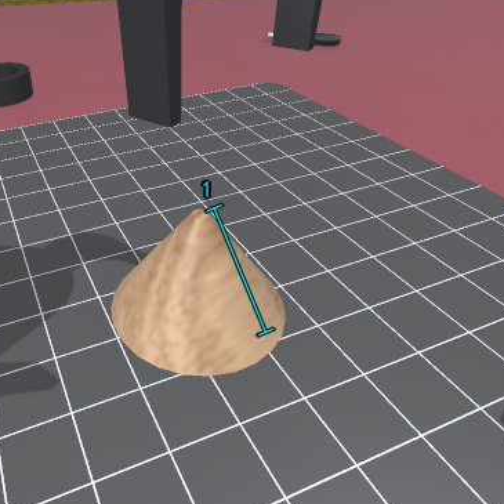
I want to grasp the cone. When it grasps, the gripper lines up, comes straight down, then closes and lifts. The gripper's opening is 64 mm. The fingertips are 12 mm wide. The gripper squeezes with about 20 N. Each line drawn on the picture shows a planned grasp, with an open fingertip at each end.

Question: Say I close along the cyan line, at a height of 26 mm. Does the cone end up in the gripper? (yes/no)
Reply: no
